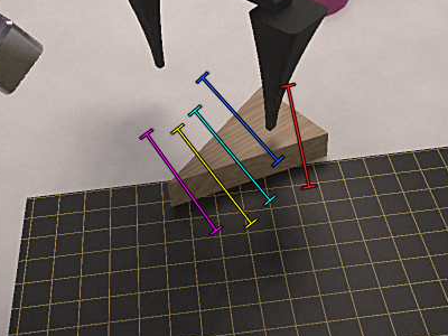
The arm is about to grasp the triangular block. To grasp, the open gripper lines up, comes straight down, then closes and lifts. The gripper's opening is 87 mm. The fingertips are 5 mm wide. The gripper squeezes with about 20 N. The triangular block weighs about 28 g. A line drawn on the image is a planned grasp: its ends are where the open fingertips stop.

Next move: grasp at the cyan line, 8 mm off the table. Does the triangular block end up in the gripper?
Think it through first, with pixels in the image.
Open fingertips: [194, 110] and [270, 200]
Way in: clear.
The fingers overlap it by 10 mm from their tips.
Width at the pads: 29 mm
Once gripped, the pads press on it about 20° from head-on.
Weight: about 28 g
Center of mass: [254, 143], 15 mm horizontally from the middle of where it's gripped
The pads can hold that.
Answer: Yes.
